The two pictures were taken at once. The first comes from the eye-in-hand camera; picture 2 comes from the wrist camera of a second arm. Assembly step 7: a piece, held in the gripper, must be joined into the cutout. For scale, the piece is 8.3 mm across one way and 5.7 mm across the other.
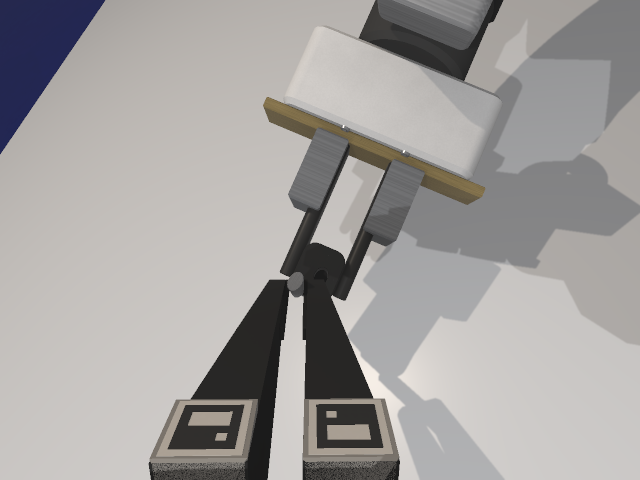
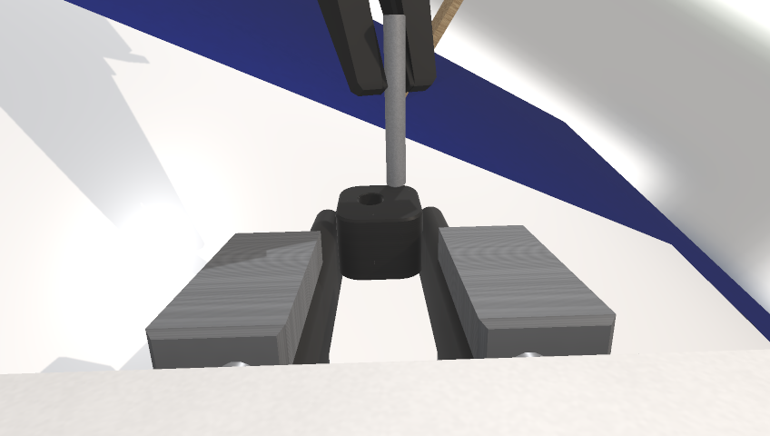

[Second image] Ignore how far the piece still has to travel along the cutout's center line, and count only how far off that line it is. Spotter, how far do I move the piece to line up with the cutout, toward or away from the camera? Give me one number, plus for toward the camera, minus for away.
+10.9 mm

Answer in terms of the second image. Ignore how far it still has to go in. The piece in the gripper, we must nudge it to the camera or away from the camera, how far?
To the camera, 10.9 mm.

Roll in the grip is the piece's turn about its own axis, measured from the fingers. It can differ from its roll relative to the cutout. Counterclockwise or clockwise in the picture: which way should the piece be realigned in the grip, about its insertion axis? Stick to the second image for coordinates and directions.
counterclockwise

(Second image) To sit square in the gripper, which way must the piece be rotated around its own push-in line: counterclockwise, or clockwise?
It must be rotated counterclockwise, by 31 degrees.
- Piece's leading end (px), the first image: (298, 289)
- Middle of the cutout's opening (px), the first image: (321, 276)
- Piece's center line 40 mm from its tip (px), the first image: (295, 282)
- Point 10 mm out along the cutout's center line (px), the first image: (321, 274)
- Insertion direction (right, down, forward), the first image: [-0.02, 0.17, 0.99]
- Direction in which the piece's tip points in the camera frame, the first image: [-0.02, 0.17, 0.99]
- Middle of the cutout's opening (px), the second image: (370, 198)
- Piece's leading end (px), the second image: (396, 183)
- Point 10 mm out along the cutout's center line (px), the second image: (369, 163)
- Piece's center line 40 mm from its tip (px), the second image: (394, 39)
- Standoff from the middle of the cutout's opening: 0.07 cm
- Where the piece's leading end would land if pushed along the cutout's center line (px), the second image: (396, 185)
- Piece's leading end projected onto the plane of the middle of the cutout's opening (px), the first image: (298, 290)

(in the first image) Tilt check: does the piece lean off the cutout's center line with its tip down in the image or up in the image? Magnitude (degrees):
0°
